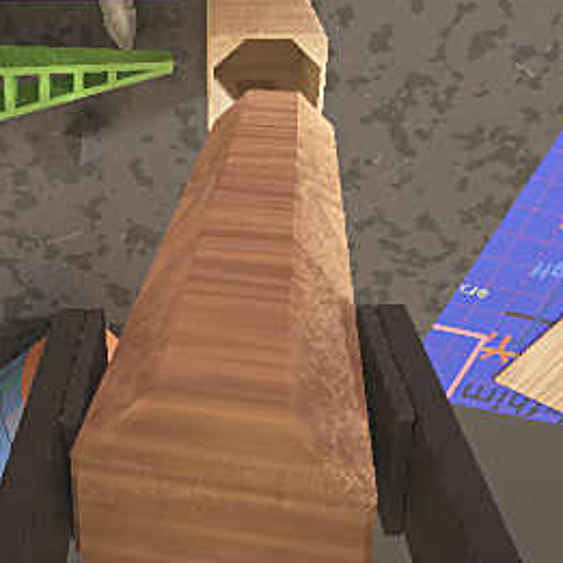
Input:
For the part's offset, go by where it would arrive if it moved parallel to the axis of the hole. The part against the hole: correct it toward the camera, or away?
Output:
toward the camera
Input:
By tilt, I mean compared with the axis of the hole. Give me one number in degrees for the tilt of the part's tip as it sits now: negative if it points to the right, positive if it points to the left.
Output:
-7.0°
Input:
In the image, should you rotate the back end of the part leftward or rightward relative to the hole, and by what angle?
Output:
Rightward, 7.0°
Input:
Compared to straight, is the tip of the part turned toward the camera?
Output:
No
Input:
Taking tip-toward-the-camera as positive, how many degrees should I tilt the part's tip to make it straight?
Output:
12.9 degrees
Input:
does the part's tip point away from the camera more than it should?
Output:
yes
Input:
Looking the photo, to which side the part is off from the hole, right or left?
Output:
Left
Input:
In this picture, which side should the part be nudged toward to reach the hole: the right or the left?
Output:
It should be nudged toward the right.
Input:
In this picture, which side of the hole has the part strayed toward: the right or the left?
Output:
It has strayed toward the left.
